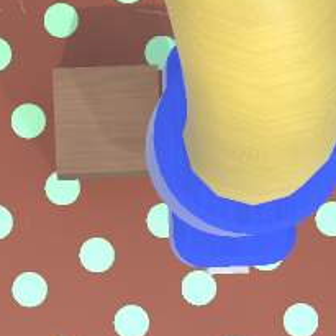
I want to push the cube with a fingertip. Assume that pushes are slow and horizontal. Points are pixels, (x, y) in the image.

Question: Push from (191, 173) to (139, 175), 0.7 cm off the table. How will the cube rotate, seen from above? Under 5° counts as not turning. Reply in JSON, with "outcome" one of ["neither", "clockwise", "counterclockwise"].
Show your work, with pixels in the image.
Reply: In the image, it goes mostly left.
The center of mass is at (105, 124).
The push's line passes below the center of mass.
Pushing left, below the center of mass, turns it clockwise.
Answer: {"outcome": "clockwise"}
